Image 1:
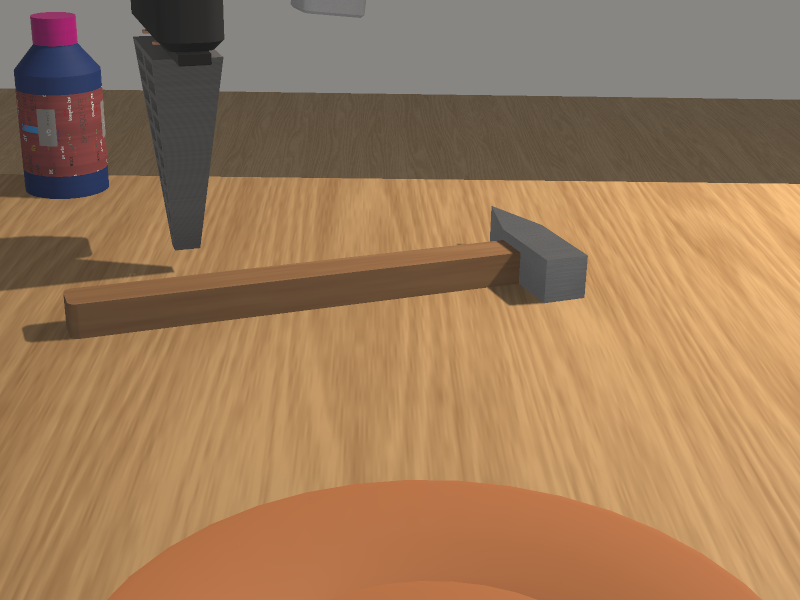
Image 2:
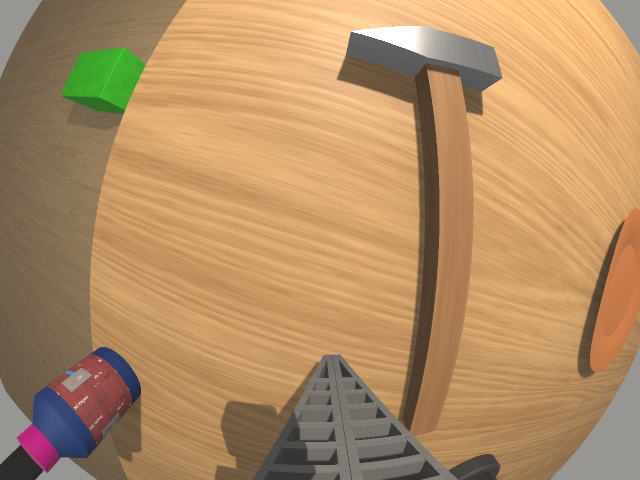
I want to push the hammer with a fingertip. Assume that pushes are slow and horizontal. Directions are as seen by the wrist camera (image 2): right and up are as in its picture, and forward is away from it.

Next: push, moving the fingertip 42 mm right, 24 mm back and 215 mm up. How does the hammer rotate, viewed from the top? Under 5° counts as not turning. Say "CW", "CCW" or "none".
CW

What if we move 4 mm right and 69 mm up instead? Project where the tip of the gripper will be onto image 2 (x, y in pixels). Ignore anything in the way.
(340, 239)

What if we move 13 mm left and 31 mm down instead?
(308, 407)

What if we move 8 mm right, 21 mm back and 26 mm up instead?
(352, 336)

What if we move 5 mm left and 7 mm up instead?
(321, 353)
